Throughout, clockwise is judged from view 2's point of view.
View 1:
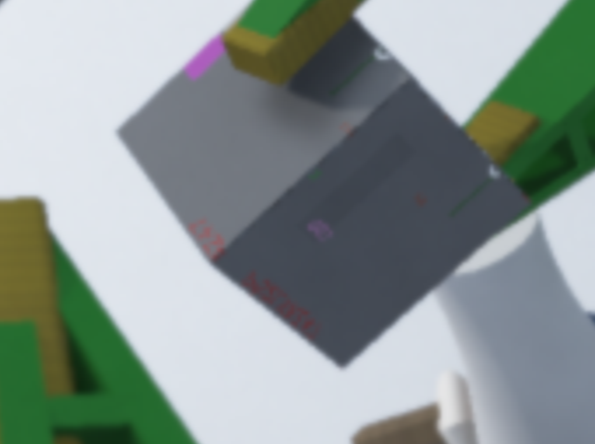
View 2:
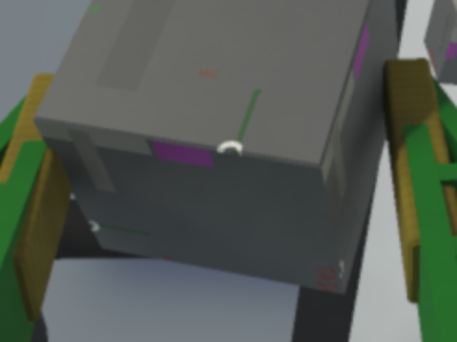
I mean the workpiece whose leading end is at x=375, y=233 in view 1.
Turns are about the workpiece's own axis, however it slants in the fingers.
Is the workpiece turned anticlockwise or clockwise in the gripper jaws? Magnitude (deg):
17° clockwise
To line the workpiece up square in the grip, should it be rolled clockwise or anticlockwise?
Anticlockwise
